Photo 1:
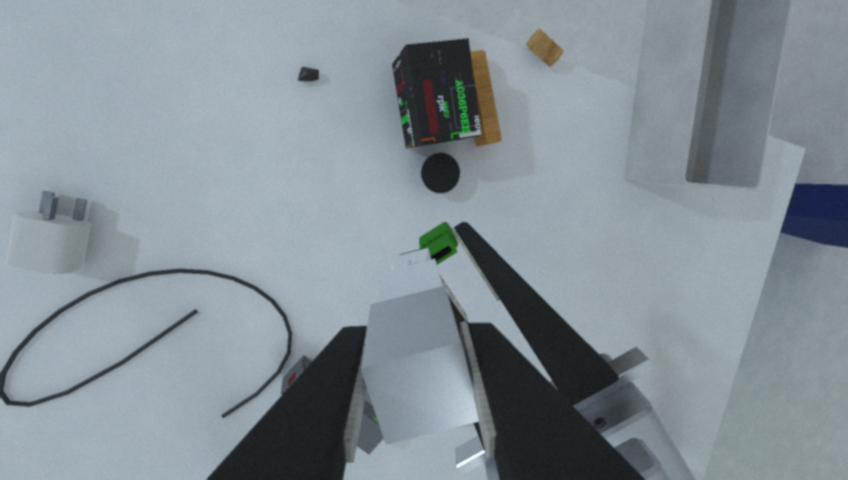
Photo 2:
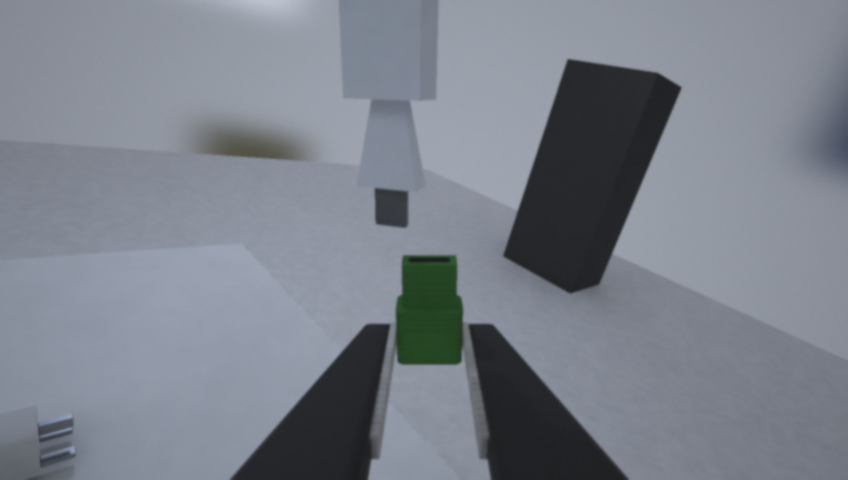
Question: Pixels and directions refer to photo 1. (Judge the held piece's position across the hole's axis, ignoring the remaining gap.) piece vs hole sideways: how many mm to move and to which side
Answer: 11.6 mm, right

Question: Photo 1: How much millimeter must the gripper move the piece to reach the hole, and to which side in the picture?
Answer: 11.6 mm to the right

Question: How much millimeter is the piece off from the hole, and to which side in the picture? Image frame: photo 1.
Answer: 11.6 mm to the left

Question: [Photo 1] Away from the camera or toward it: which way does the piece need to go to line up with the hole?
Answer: away

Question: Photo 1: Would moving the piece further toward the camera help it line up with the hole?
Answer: No

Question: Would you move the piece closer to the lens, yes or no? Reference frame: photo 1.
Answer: No

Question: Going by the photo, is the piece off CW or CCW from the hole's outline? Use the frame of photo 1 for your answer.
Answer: It's off 19° CW.

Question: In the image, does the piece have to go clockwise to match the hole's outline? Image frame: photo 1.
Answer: No.

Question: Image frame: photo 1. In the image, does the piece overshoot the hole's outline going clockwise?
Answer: Yes.

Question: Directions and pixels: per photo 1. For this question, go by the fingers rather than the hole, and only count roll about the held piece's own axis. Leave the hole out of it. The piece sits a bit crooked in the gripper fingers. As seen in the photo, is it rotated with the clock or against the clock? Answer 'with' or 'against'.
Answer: against

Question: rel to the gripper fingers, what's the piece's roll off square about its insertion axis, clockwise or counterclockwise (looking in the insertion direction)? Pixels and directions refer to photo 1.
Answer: counterclockwise
